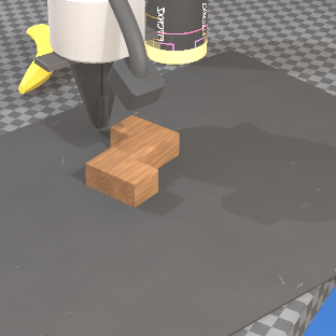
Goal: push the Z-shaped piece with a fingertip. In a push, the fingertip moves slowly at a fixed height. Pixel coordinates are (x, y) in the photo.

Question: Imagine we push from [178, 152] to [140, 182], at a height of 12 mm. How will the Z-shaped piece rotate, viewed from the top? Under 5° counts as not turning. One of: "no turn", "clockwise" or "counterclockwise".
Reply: clockwise
